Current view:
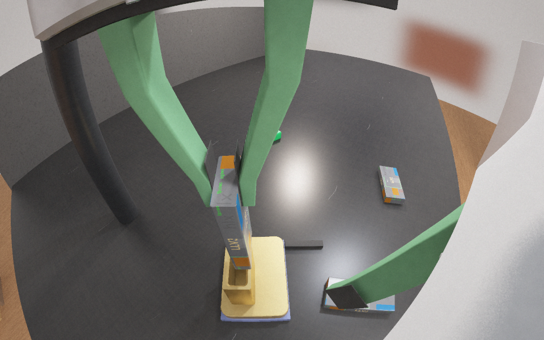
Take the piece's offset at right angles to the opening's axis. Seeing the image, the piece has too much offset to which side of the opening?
The right
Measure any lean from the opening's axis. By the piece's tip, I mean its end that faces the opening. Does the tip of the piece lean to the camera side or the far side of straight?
It leans to the far side, by 5°.
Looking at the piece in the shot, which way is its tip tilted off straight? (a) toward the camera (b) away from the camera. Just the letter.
b
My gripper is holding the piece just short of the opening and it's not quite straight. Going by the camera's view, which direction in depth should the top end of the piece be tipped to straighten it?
Away from the camera
